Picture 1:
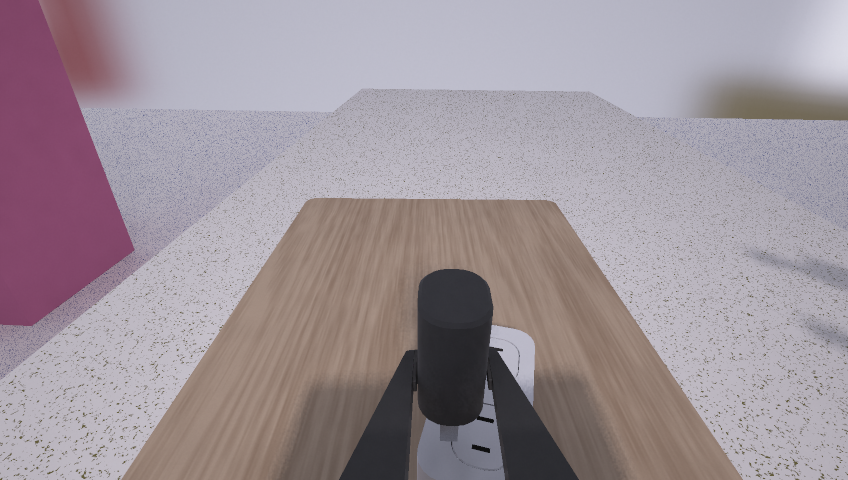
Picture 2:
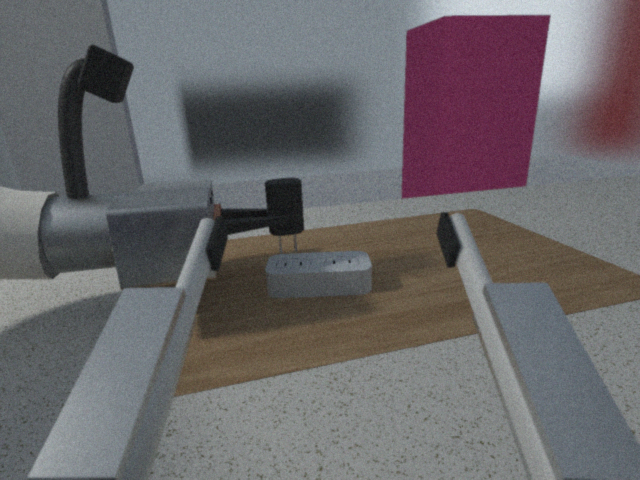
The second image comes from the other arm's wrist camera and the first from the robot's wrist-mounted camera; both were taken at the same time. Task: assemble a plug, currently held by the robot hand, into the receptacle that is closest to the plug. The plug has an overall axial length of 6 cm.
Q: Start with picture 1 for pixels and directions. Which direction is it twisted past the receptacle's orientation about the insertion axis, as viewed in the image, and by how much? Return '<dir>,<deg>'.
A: counterclockwise,13
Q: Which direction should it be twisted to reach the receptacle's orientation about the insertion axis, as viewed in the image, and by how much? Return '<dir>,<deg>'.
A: clockwise,13
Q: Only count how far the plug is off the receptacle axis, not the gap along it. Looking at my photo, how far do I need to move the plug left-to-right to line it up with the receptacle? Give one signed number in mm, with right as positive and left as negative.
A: +13.4 mm
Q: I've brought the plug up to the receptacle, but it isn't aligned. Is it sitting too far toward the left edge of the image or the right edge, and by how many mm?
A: The left edge, 13.4 mm
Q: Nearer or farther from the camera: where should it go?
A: farther
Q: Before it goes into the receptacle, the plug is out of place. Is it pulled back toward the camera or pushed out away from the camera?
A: Pulled back
